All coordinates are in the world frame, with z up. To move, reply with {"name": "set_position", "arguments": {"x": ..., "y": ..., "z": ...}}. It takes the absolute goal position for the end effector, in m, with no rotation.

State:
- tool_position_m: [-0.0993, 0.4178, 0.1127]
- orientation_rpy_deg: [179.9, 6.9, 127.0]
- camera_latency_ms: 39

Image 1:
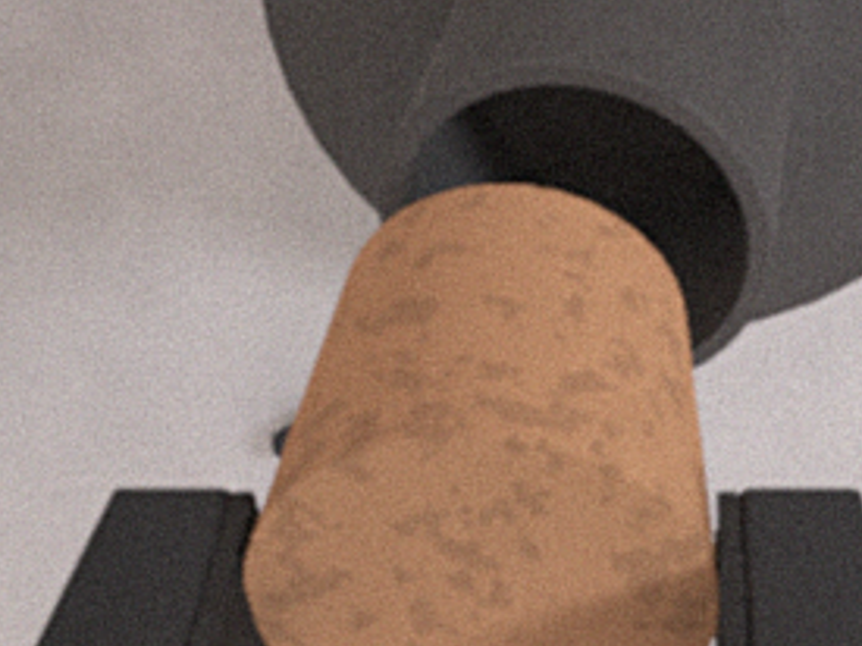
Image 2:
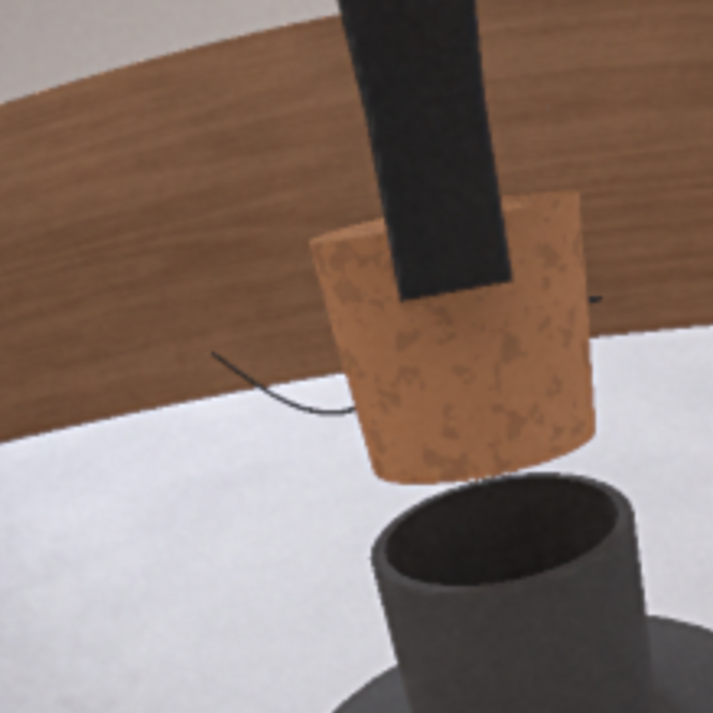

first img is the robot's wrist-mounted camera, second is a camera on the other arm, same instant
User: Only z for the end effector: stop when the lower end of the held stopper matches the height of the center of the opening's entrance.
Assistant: {"name": "set_position", "arguments": {"x": -0.0993, "y": 0.4178, "z": 0.0999}}
